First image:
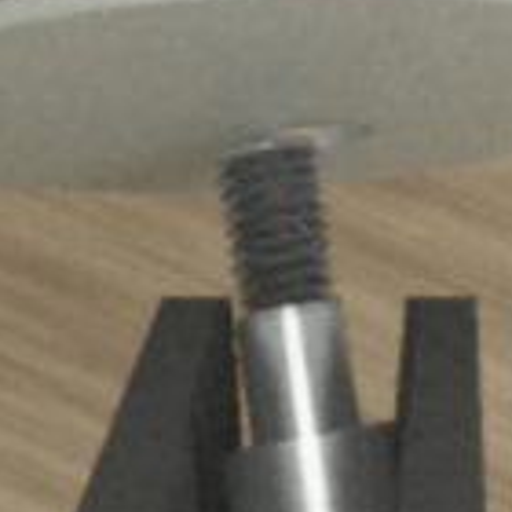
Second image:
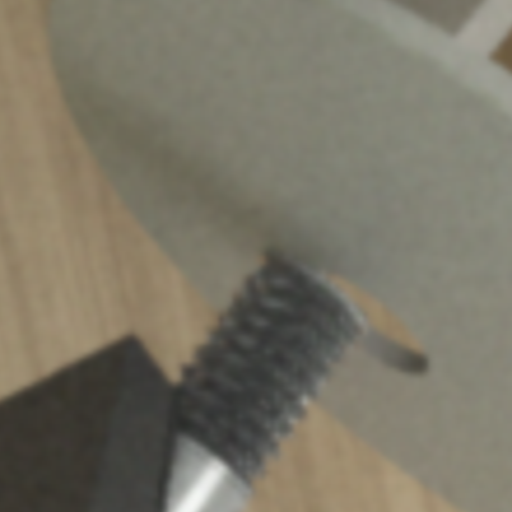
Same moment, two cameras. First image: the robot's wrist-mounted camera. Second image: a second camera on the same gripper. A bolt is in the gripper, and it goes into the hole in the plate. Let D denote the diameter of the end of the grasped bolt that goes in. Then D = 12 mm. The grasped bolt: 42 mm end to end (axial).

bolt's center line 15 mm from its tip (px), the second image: x=216, y=430
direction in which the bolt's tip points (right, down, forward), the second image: [0.57, -0.74, 0.36]

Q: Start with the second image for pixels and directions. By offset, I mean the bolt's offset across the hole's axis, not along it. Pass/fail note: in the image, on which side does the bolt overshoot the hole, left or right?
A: Left

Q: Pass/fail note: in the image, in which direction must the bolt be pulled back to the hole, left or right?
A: Right
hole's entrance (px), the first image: x=313, y=134
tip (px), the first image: x=265, y=148

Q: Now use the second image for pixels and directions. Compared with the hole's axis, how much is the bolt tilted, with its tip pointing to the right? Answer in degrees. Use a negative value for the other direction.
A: -2
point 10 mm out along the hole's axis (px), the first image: x=318, y=226
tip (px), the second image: x=319, y=288

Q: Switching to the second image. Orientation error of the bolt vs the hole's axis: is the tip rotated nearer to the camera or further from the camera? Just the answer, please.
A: nearer

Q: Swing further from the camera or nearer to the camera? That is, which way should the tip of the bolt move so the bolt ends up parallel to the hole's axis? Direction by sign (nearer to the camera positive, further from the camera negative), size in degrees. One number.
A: -7
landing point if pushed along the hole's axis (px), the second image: x=324, y=281
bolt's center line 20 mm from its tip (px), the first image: x=292, y=333
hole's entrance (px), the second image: x=366, y=323
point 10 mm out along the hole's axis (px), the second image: x=298, y=412

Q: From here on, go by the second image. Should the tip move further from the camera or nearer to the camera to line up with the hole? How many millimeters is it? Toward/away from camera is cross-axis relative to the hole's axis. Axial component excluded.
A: 2.0 mm further
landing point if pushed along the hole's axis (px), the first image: x=265, y=141

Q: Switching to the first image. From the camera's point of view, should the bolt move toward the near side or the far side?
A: Toward the near side.

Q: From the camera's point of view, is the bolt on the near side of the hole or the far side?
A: The far side.
